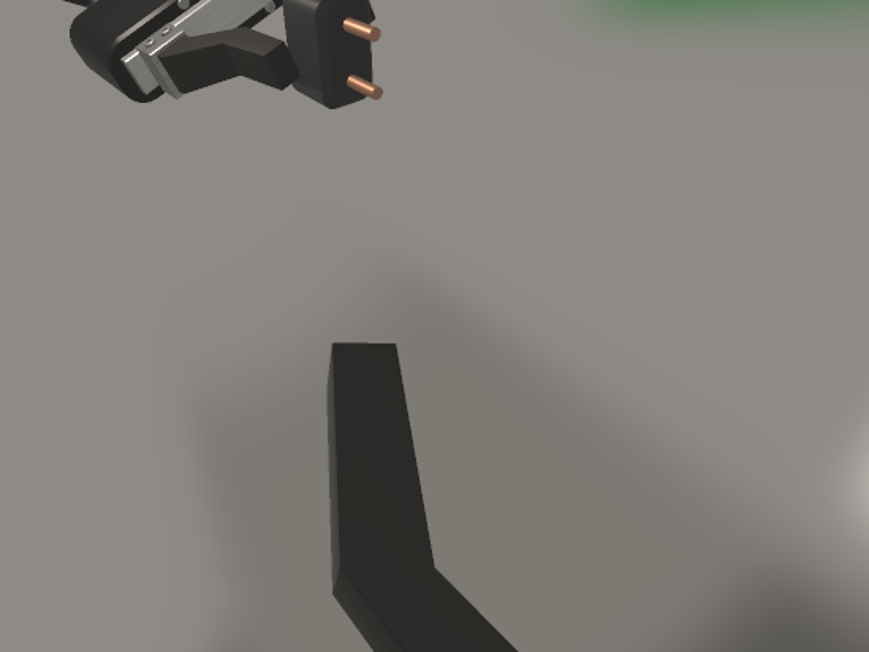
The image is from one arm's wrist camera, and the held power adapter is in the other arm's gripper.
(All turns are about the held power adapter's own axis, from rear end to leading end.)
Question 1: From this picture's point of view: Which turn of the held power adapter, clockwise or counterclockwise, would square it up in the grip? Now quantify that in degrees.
19.2 deg counterclockwise

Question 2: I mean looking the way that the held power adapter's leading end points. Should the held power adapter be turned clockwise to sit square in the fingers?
yes

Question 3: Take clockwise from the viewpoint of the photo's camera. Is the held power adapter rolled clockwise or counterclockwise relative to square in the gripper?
clockwise

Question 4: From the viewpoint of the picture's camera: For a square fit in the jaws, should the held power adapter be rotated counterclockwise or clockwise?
counterclockwise
